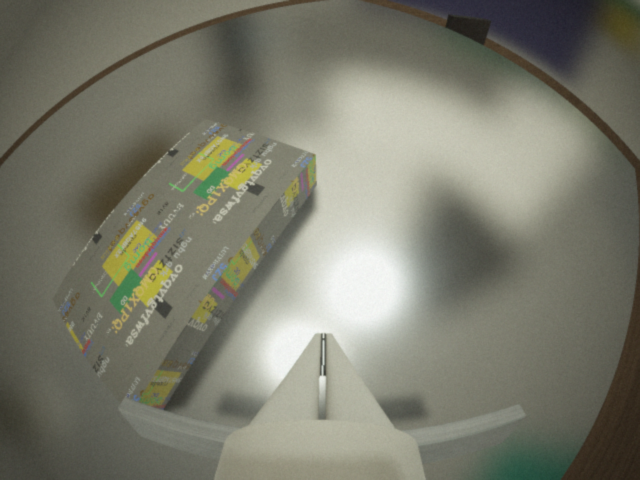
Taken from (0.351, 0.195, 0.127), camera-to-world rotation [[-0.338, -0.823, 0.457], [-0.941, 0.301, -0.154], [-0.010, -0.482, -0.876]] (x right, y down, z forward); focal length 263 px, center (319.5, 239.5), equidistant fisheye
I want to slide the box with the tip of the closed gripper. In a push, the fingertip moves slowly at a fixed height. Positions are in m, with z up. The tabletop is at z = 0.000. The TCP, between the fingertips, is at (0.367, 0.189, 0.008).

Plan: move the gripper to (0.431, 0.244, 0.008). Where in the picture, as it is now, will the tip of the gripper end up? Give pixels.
(191, 251)

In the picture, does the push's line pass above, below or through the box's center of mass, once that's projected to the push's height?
Through it

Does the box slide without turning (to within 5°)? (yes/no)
yes
